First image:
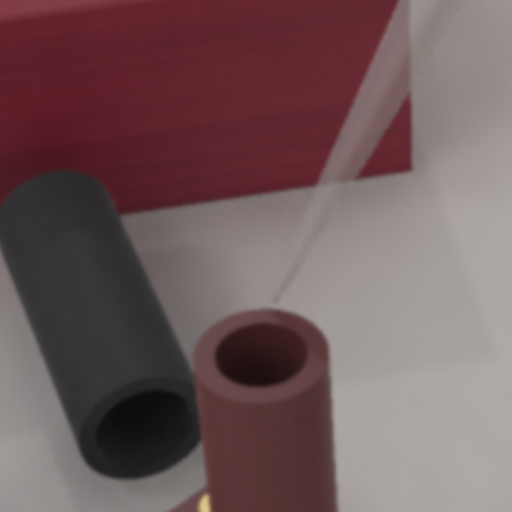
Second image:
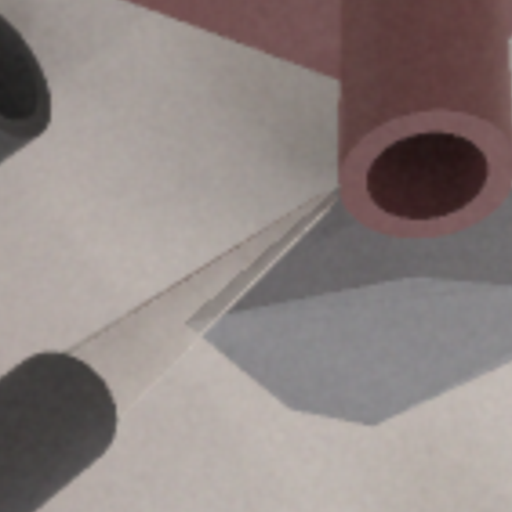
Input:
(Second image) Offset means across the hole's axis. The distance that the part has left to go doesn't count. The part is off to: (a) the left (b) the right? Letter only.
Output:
a
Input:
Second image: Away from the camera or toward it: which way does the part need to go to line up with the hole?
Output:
toward
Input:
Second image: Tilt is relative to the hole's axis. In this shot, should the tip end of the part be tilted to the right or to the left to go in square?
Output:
It should be tilted to the left.
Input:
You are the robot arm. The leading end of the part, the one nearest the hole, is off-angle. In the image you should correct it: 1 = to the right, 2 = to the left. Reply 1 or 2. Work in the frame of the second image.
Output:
2
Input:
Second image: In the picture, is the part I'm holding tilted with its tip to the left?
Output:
No
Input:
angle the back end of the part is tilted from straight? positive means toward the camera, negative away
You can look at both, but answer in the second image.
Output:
+25°
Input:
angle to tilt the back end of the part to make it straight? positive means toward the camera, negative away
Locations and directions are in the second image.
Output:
-25°
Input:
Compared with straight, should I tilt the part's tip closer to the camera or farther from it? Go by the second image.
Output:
Closer to the camera.
